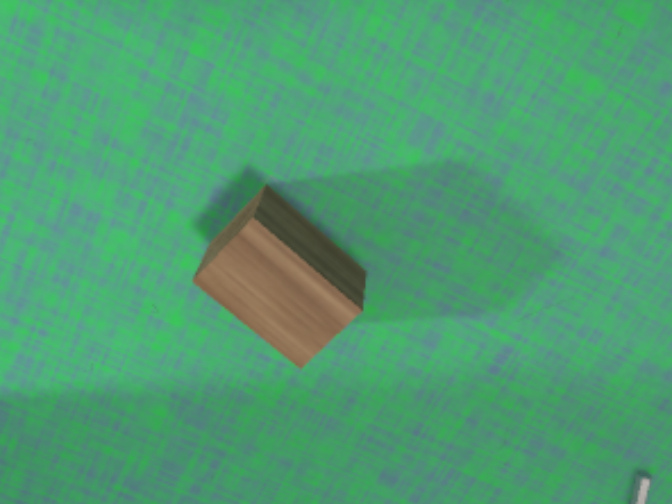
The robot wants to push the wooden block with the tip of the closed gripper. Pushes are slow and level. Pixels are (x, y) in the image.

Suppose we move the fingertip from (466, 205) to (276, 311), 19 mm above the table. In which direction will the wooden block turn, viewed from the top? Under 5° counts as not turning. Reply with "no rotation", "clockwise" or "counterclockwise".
clockwise
